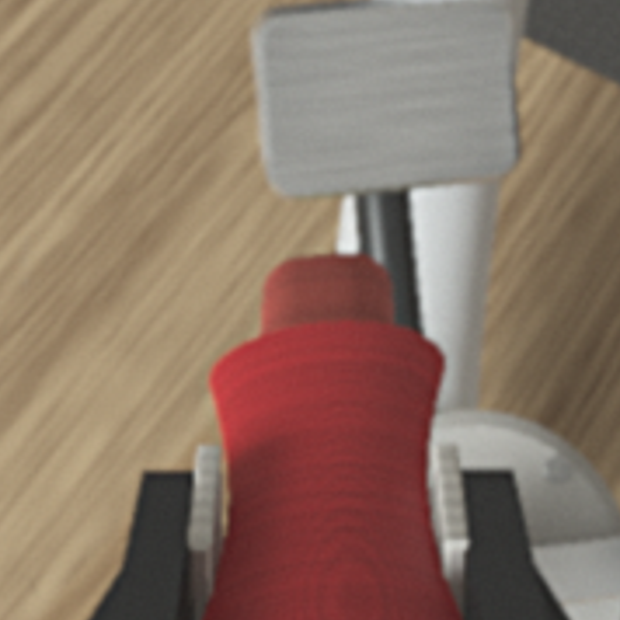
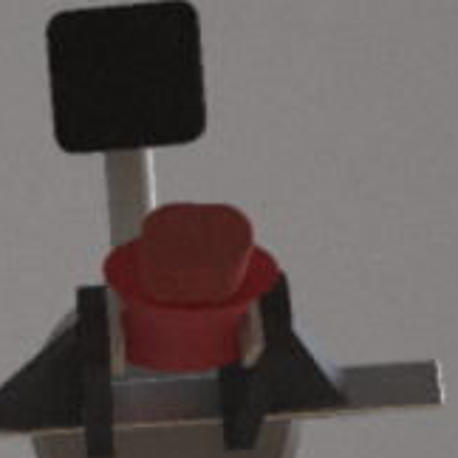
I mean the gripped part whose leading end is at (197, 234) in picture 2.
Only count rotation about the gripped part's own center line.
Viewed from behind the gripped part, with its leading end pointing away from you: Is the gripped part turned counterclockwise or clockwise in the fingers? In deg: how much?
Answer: 6° counterclockwise

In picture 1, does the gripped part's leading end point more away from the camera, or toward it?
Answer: away
